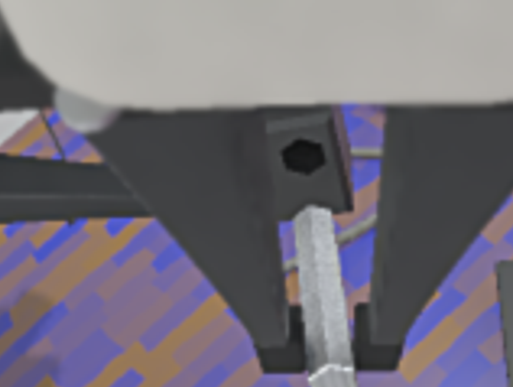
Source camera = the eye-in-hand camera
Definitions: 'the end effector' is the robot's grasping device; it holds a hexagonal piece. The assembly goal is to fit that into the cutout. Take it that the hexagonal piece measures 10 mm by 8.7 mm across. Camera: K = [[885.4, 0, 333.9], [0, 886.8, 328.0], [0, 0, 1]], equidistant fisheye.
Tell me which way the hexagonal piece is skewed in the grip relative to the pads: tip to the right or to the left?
left
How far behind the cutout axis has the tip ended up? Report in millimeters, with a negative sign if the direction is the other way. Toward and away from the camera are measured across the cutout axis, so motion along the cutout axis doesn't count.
10.5
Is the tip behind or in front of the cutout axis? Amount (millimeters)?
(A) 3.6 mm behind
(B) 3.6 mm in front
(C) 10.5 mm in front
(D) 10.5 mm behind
D
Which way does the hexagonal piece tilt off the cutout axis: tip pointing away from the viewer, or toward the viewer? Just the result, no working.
away
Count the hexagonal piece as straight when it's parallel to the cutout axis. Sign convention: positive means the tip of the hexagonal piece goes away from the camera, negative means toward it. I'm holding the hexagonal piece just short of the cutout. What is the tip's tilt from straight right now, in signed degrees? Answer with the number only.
6
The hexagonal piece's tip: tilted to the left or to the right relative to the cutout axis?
left
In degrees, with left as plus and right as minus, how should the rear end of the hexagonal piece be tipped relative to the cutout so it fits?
+4°
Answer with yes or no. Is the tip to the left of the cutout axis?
no
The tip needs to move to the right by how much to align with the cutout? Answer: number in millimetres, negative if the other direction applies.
-2.5
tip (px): [313, 222]
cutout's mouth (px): [303, 157]
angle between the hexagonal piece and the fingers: 59 degrees
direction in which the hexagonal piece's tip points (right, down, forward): [-0.09, -0.66, 0.74]
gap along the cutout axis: 11.1 mm
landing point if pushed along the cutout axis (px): [313, 191]
